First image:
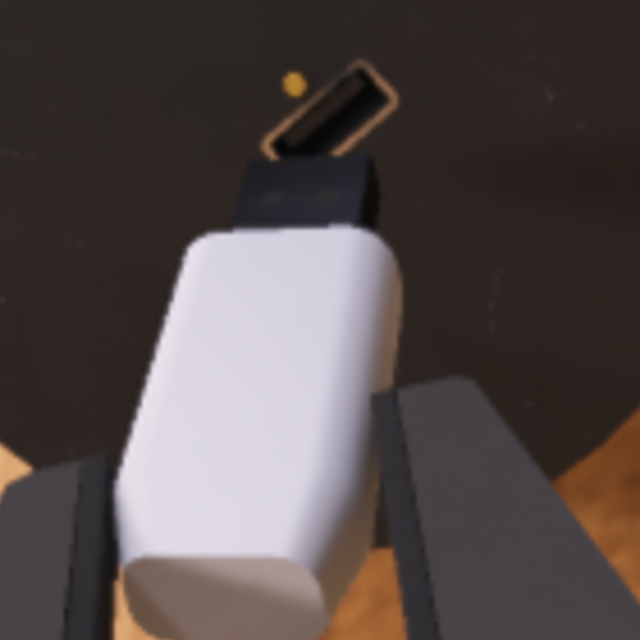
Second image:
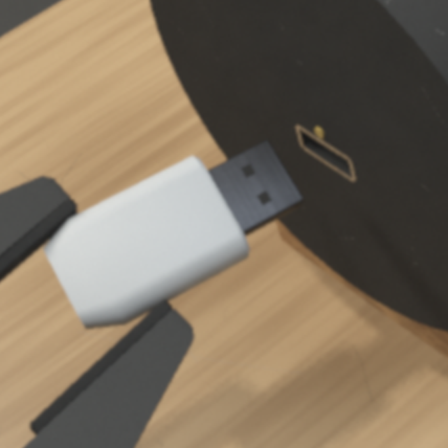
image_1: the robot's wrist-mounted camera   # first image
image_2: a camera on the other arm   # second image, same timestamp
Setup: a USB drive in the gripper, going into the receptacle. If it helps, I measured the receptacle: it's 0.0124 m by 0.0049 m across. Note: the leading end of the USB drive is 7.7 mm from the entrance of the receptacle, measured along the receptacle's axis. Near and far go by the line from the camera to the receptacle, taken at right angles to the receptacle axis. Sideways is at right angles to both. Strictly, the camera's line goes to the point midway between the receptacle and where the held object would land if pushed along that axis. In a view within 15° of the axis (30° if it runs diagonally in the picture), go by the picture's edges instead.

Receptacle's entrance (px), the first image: [330, 122]
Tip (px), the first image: [314, 176]
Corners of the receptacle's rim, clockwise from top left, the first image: [266, 144], [360, 64], [393, 100], [299, 181]
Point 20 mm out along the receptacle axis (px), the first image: [342, 252]
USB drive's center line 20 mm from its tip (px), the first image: [277, 348]
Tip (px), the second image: [284, 172]
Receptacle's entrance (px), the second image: [325, 153]
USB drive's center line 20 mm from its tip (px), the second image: [180, 228]
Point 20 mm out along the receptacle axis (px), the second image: [239, 226]
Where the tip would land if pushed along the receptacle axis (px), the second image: [317, 145]
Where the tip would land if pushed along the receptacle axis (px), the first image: [311, 130]

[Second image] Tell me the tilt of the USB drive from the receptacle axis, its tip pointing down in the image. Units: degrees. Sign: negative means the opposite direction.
12

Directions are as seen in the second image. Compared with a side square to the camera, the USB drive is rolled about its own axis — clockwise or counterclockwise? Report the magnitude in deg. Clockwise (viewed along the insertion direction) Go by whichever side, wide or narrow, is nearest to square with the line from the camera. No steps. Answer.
13° counterclockwise

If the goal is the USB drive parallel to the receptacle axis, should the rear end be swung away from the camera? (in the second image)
No

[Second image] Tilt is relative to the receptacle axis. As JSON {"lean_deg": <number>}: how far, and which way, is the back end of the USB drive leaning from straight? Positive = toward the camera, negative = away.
{"lean_deg": -7}

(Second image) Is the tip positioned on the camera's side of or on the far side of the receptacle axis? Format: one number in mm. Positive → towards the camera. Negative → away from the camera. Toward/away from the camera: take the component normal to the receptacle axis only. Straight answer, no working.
-0.7

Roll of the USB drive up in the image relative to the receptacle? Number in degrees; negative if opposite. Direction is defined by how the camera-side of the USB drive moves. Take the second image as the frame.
-29

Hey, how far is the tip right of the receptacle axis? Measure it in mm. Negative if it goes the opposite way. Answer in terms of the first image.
-1.9

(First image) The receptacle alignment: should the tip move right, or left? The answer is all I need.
Right
